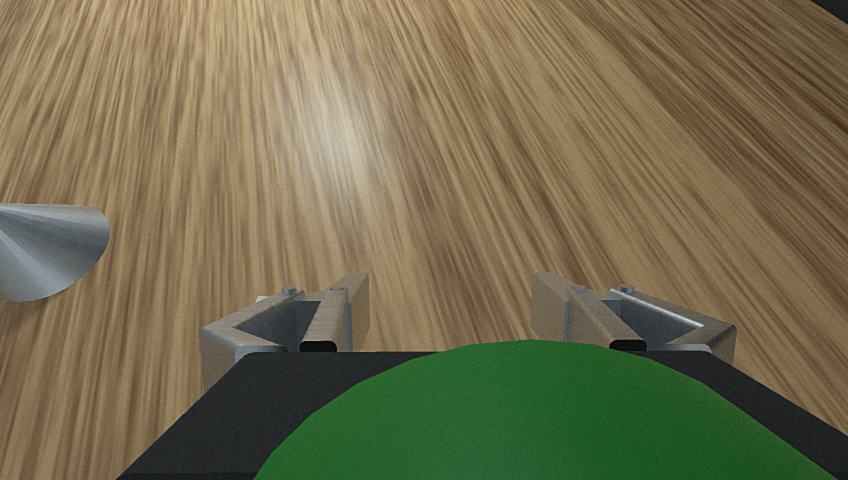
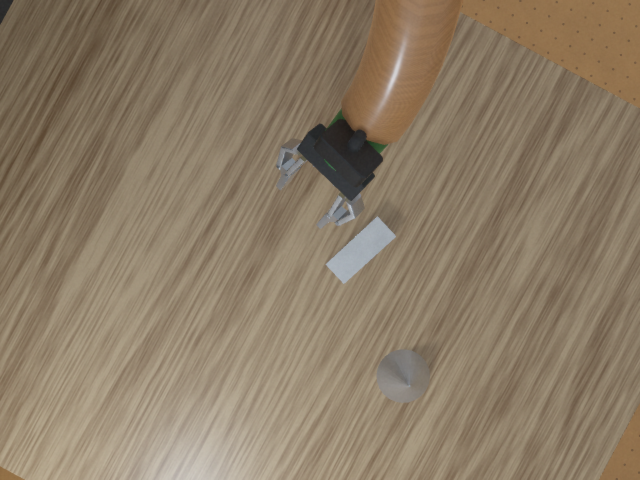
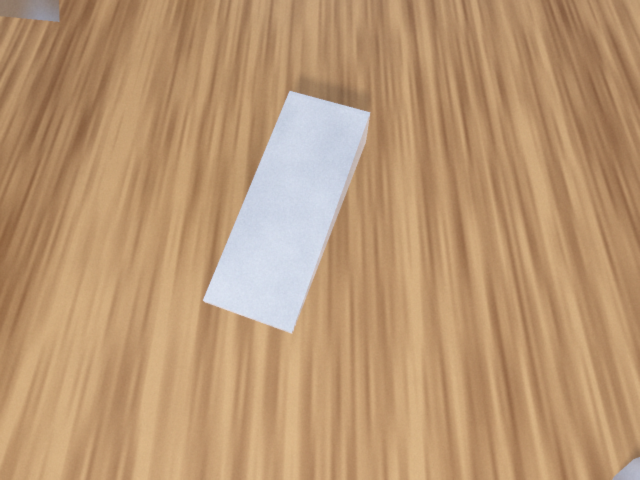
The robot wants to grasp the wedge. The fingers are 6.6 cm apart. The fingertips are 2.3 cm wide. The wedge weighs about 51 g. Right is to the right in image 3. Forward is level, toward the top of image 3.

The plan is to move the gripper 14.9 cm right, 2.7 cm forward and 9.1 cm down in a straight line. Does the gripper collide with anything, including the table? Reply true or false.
true
